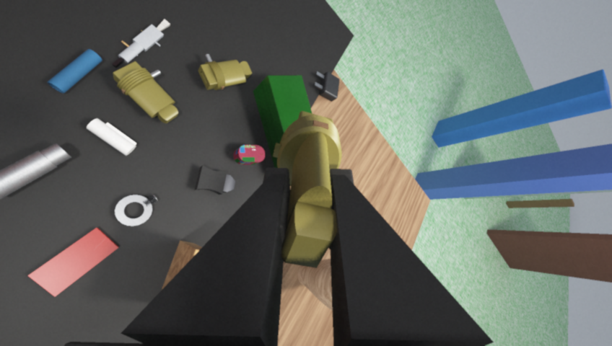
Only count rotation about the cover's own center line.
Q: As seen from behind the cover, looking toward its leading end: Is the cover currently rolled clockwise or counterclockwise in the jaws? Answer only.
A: Clockwise
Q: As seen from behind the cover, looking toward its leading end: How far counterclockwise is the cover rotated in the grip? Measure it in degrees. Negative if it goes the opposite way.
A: -15
